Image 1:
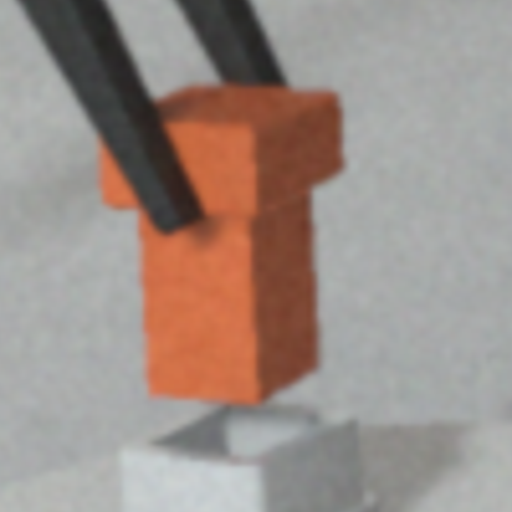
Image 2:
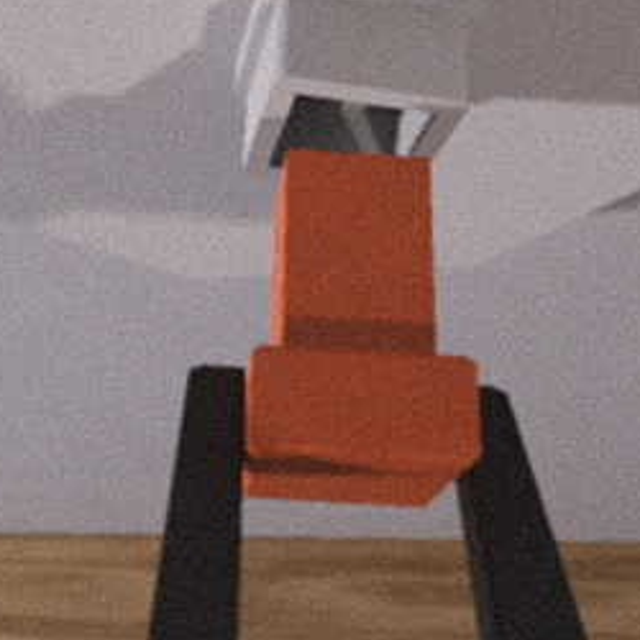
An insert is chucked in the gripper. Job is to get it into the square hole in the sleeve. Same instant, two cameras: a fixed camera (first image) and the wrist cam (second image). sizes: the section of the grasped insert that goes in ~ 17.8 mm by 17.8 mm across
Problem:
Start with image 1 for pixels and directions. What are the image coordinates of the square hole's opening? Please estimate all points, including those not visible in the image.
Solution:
(238, 431)
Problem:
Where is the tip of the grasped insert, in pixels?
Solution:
(235, 383)
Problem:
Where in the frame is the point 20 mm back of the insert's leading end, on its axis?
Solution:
(227, 242)
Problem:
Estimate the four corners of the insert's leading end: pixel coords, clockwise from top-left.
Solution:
(148, 396), (213, 361), (321, 369), (258, 406)
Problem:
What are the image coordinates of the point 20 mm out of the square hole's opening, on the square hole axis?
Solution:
(227, 290)
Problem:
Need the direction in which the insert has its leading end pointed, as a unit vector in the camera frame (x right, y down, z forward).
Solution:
[0.05, 1.00, 0.02]
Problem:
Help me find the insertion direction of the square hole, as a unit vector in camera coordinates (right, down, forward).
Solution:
[0.07, 1.00, 0.03]
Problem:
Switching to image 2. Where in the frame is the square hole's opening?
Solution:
(348, 141)
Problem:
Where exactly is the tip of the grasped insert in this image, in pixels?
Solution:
(348, 186)
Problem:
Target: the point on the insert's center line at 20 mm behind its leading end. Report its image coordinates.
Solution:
(347, 328)
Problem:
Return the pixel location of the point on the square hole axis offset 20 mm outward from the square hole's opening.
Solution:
(345, 277)
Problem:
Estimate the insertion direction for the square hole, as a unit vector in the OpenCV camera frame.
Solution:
[0.07, -0.92, 0.39]
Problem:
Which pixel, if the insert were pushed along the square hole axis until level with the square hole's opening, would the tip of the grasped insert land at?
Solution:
(348, 141)
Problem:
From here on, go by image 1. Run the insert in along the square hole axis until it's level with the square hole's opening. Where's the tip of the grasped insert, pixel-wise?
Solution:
(239, 430)
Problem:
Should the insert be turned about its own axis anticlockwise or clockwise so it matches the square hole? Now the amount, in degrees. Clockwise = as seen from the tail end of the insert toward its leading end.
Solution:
7 degrees clockwise
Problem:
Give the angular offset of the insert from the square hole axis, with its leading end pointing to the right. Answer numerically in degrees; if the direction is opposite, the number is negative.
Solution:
-1
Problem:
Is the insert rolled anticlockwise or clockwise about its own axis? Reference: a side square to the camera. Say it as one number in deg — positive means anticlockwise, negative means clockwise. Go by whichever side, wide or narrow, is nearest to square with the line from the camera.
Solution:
-31
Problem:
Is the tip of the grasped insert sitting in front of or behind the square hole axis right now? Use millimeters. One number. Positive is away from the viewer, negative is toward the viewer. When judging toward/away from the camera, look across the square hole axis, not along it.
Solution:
+0.1
